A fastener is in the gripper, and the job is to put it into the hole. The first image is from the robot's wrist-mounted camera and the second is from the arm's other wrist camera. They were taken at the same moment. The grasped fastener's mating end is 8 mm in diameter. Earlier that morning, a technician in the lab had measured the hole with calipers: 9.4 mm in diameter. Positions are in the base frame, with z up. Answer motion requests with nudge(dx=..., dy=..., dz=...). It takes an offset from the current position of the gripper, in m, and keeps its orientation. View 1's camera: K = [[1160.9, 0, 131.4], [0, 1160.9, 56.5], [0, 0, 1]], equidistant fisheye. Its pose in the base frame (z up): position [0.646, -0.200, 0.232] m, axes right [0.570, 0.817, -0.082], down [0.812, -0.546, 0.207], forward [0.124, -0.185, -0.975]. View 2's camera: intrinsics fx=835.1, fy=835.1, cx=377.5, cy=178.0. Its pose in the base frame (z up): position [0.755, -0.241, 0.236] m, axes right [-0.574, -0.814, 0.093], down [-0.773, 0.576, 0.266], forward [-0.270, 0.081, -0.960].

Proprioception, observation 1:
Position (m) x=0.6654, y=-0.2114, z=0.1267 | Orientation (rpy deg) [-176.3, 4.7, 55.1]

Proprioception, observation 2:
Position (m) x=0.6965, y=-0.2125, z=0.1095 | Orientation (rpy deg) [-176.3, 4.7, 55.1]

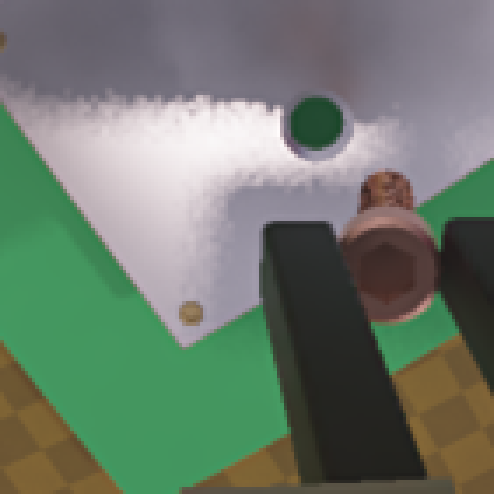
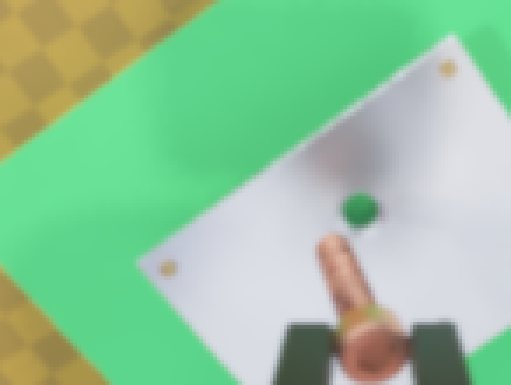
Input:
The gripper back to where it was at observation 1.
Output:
nudge(dx=-0.0311, dy=0.0011, dz=0.0172)

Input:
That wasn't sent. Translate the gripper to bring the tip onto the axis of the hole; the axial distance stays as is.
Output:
nudge(dx=-0.0062, dy=-0.0054, dz=0.0000)

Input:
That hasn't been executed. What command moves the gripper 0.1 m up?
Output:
nudge(dx=0.0000, dy=0.0000, dz=0.1000)

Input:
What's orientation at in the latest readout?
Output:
[-176.3, 4.7, 55.1]
